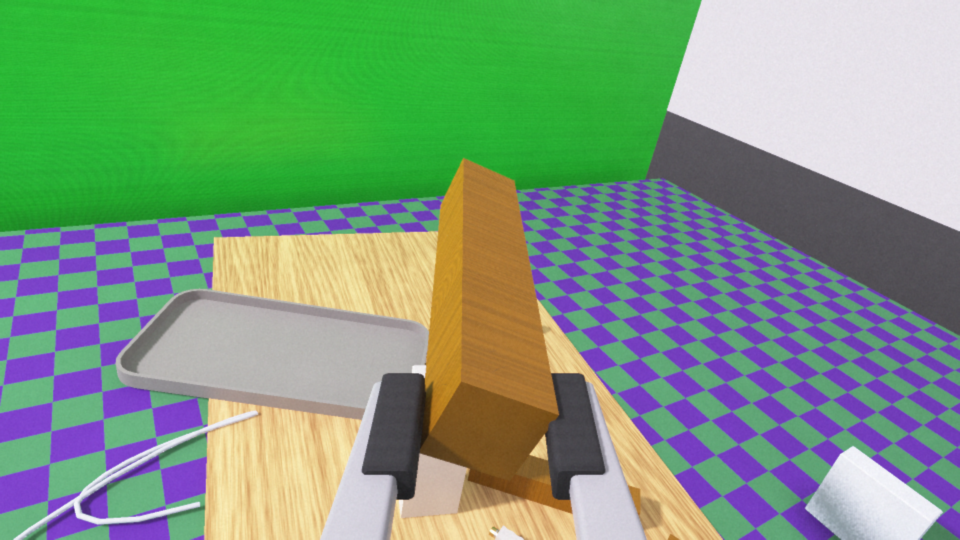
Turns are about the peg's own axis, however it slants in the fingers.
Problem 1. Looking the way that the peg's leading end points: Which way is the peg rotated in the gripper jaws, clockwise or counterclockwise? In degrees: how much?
Clockwise, 25.7°
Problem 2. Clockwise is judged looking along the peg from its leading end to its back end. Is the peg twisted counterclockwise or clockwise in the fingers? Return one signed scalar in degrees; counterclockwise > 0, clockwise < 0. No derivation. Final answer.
25.7
